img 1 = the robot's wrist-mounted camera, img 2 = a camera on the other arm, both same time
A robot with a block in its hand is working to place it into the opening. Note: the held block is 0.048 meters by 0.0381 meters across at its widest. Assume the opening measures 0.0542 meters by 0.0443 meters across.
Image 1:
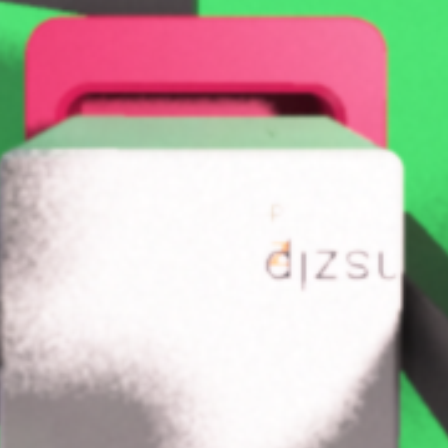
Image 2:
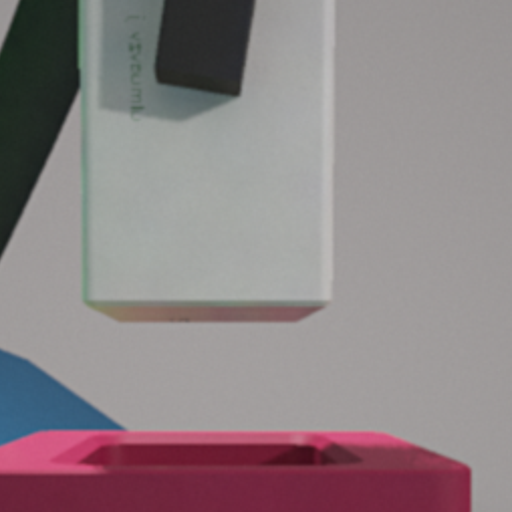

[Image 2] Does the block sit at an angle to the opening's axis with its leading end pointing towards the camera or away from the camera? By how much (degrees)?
0.0°

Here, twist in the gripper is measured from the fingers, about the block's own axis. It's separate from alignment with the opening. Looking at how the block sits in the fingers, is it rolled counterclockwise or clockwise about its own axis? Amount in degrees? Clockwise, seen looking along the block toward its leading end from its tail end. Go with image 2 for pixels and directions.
0.0°
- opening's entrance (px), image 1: [200, 203]
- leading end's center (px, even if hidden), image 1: [199, 223]
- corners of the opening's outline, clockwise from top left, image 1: [64, 92], [337, 92], [335, 314], [64, 314]
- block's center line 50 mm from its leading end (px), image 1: [199, 289]
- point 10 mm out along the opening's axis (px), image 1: [200, 211]
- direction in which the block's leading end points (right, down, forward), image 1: [0.00, -0.03, 1.00]
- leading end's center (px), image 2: [207, 315]
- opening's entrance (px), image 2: [207, 446]
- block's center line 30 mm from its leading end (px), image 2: [207, 144]
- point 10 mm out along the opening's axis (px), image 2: [207, 390]
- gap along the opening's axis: 0.023 m
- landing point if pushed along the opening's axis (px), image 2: [207, 446]
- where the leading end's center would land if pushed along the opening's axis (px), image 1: [199, 204]
